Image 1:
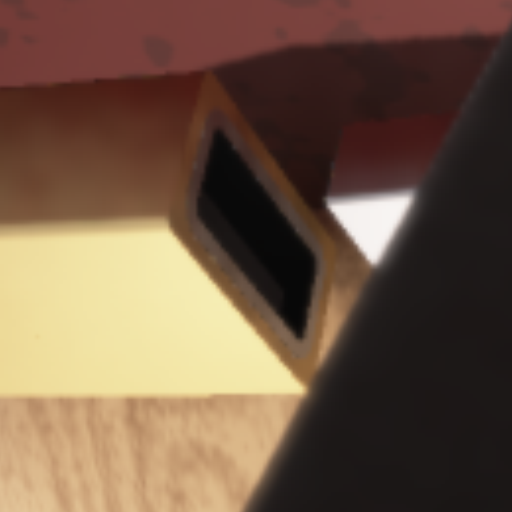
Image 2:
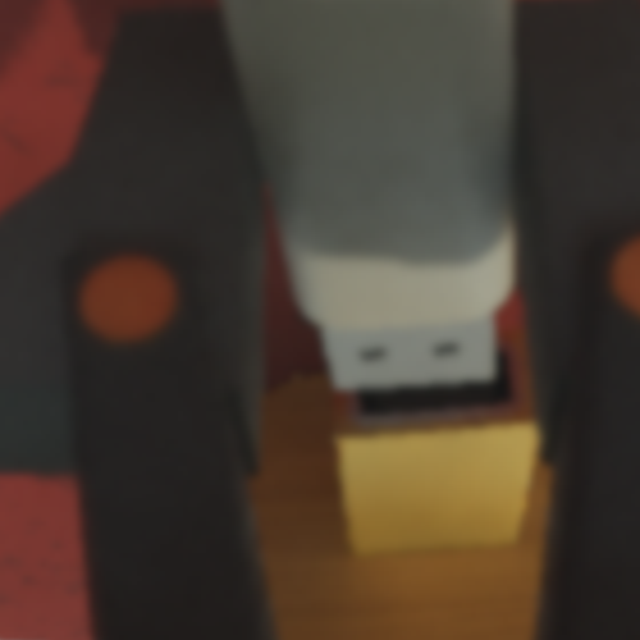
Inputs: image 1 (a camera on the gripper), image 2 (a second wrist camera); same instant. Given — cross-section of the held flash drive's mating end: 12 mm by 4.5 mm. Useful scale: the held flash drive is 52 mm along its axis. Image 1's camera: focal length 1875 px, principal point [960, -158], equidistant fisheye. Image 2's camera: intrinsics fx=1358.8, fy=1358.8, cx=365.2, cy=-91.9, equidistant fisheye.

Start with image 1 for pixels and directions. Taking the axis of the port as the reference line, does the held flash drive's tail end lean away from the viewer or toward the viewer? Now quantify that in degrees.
3° toward
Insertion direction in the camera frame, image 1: [-0.99, 0.11, 0.08]
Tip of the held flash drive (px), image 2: [412, 359]
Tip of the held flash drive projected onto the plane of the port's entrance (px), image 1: [237, 245]
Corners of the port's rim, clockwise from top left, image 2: [354, 361], [507, 349], [515, 404], [359, 417]
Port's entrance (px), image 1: [259, 238]
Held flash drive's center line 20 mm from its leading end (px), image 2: [395, 221]
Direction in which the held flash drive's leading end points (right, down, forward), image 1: [-0.98, 0.15, 0.12]
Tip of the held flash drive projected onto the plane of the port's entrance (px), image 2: [412, 402]
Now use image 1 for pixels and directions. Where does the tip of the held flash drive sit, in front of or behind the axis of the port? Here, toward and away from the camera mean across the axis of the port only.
In front
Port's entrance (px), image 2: [434, 383]
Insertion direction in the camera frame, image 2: [0.03, 0.72, 0.70]
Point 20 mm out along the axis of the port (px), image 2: [438, 259]
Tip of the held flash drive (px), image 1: [385, 237]
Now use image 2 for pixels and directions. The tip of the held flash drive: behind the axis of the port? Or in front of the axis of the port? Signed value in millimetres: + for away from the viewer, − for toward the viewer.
-1.8
